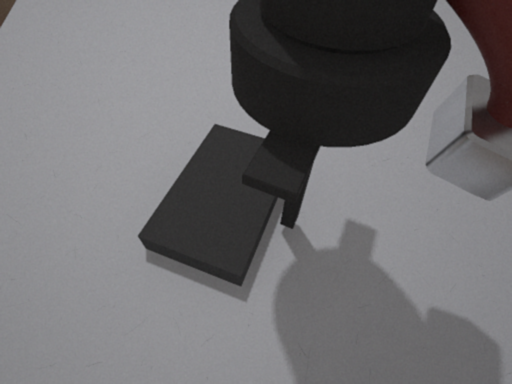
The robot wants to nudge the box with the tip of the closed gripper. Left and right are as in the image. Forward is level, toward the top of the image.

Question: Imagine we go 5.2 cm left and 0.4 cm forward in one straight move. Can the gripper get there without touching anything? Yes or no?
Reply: No
